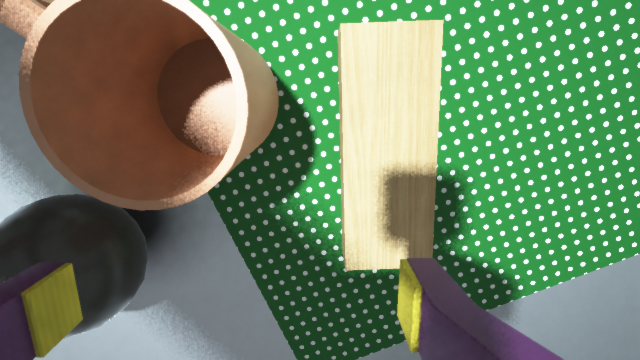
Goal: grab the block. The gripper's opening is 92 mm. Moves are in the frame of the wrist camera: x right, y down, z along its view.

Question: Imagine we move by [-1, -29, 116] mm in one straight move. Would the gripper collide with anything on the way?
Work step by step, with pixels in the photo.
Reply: Path of the gripper's tip: [238, 289] to [280, 184]
Height above the table: 119 mm to 0 mm
After 94 mm, a finger hits the block at [360, 179].
Answer: Yes

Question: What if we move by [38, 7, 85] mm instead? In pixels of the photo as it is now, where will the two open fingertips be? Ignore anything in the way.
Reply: [261, 252] and [433, 250]

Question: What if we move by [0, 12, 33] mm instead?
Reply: [137, 294] and [377, 291]

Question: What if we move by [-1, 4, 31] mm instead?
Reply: [132, 275] and [377, 272]
